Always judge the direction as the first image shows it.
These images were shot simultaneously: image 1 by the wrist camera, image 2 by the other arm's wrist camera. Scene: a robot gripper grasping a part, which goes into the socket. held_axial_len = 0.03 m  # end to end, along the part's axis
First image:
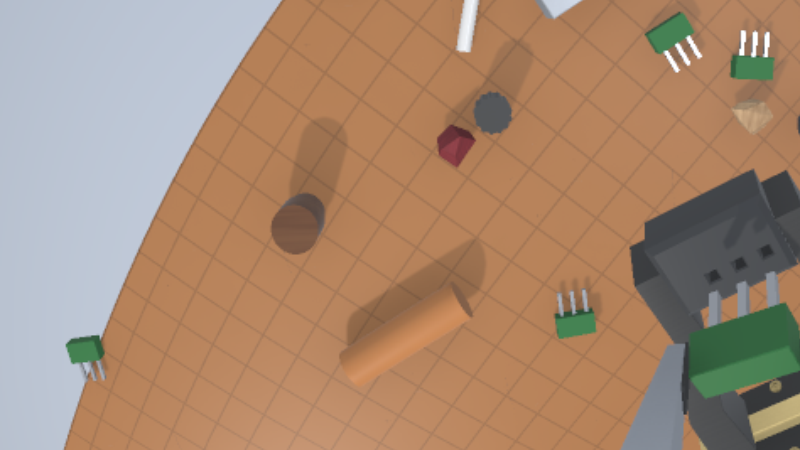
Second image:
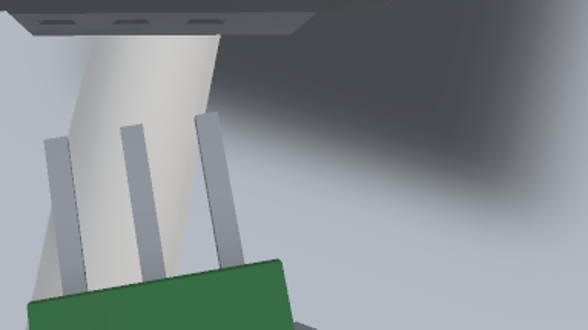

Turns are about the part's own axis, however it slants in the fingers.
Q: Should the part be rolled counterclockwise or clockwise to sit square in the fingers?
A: clockwise
